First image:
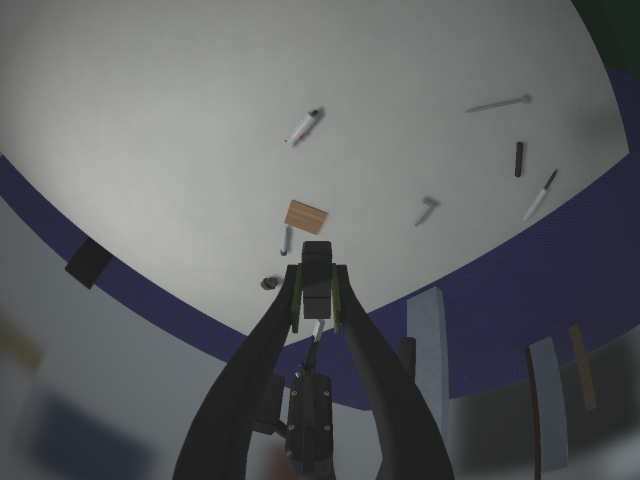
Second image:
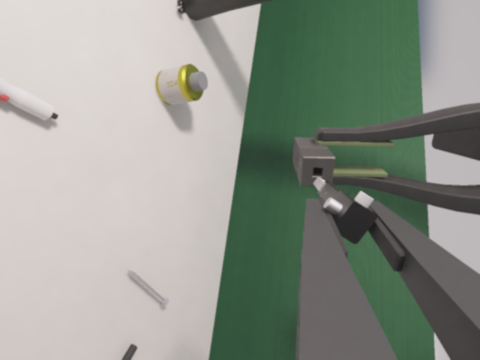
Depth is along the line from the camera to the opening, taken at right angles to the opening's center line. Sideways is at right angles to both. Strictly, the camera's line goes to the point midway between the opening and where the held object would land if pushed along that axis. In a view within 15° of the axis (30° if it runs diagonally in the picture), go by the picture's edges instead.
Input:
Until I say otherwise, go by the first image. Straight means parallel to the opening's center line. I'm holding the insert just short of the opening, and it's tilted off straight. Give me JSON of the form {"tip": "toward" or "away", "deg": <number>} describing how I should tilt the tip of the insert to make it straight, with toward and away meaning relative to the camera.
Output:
{"tip": "away", "deg": 3}
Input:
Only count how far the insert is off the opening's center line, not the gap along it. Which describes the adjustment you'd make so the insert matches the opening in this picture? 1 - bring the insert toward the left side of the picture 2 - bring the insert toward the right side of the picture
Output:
1
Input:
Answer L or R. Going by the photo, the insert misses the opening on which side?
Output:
R
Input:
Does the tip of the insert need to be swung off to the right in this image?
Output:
No.
